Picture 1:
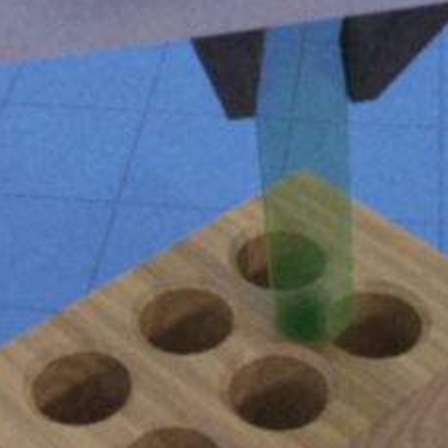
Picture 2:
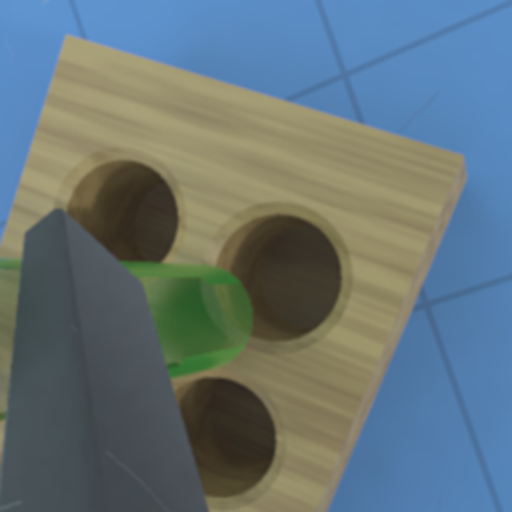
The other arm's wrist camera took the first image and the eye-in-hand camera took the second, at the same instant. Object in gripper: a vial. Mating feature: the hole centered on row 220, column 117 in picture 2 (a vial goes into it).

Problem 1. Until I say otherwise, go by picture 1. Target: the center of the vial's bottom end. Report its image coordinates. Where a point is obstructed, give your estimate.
(313, 317)
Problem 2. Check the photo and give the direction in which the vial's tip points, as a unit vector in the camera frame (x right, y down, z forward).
[0.10, 0.76, 0.65]
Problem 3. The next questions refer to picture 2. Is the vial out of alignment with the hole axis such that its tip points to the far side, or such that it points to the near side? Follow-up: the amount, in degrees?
5.2° to the near side
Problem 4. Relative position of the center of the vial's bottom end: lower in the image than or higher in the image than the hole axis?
Lower
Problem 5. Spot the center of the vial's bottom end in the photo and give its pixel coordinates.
(203, 317)
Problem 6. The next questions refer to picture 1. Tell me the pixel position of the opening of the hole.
(281, 254)
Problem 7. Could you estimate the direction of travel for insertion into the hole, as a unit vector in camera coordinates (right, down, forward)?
[0.03, 0.72, 0.69]
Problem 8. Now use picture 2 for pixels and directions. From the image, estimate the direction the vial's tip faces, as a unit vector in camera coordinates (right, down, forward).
[0.47, -0.07, 0.88]
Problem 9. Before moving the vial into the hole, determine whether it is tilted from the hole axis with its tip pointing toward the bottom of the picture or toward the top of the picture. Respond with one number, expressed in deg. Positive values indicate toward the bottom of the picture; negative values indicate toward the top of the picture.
0.7
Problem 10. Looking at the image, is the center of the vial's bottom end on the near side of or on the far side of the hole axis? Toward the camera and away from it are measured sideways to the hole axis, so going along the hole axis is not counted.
Near side
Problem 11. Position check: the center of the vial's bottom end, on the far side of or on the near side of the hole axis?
Near side
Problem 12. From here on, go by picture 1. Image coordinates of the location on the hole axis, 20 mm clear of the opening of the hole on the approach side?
(282, 185)
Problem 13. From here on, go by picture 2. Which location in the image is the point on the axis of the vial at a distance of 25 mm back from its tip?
(142, 323)
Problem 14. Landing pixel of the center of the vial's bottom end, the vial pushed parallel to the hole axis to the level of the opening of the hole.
(205, 316)
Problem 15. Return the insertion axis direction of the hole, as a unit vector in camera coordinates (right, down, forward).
[0.39, -0.08, 0.92]
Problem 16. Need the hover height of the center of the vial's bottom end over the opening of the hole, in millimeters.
1
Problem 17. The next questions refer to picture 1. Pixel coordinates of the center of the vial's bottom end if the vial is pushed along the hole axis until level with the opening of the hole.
(313, 320)
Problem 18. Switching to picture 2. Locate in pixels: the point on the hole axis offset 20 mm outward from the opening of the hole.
(71, 214)
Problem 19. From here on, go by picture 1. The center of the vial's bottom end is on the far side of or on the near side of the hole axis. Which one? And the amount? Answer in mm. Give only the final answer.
21 mm to the near side
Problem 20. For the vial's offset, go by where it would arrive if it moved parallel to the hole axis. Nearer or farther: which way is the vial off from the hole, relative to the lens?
Nearer
